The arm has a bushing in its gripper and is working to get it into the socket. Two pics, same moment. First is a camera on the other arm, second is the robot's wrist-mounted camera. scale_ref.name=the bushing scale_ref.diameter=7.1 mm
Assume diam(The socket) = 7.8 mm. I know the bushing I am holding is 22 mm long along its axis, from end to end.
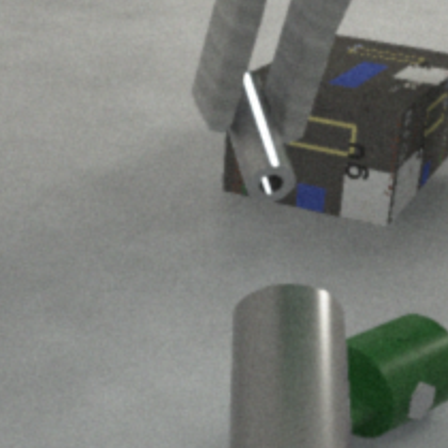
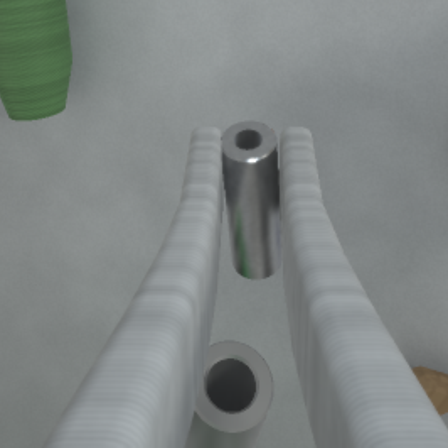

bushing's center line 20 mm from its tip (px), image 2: (249, 151)
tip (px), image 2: (257, 257)
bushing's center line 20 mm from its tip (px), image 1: (241, 94)

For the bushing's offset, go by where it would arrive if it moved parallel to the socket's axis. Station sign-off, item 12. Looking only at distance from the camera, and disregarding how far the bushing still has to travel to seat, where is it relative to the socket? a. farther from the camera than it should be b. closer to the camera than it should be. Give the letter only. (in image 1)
a

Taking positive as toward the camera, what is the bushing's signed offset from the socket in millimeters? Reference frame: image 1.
-5 mm
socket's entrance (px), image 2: (231, 383)
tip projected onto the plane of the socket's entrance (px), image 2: (230, 349)
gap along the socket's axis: 26 mm

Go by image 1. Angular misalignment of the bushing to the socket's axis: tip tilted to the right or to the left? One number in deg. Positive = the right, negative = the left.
13.5
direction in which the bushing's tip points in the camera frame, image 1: [0.24, 0.75, -0.62]
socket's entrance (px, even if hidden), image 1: (288, 315)
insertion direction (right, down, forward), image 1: [0.01, 0.78, -0.62]
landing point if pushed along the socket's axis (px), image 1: (270, 337)

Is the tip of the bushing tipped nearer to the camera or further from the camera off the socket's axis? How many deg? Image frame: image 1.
nearer, 1.1 degrees
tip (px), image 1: (271, 184)
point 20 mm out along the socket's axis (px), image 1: (287, 193)
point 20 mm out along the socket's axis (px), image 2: (251, 316)

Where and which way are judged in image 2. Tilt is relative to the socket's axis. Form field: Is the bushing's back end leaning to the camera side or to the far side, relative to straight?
The back end leans 2.7° to the far side.
